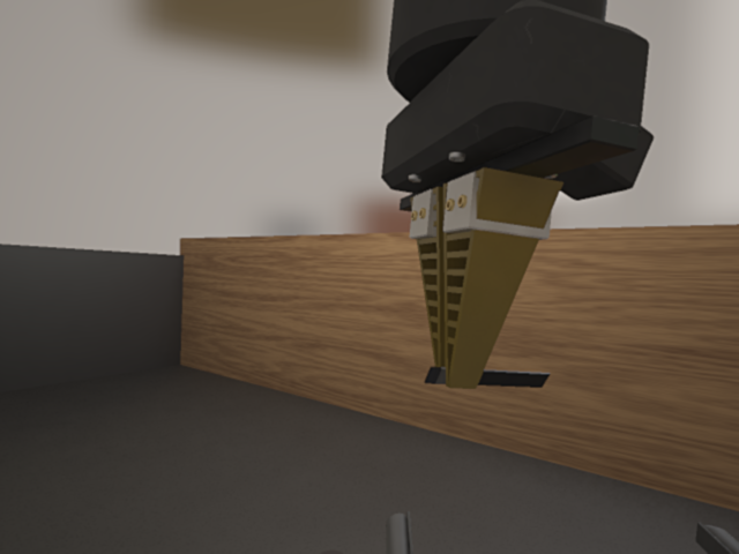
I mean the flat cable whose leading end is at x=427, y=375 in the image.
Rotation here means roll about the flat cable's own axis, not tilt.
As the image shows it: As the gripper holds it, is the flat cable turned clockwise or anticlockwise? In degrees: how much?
Clockwise, 32°

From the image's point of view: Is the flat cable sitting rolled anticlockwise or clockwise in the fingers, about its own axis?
Clockwise
